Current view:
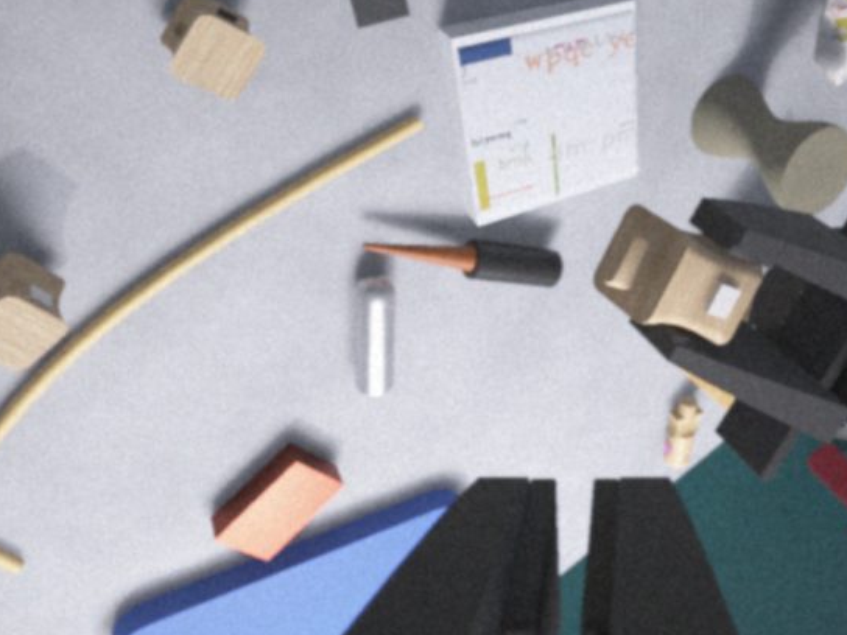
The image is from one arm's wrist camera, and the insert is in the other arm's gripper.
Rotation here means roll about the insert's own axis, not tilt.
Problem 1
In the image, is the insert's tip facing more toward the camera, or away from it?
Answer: toward
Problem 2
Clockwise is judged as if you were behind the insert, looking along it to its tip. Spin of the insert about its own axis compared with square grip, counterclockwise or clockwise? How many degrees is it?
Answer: clockwise, 4.3°
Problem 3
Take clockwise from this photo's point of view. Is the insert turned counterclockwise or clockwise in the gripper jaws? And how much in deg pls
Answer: counterclockwise, 4.3°
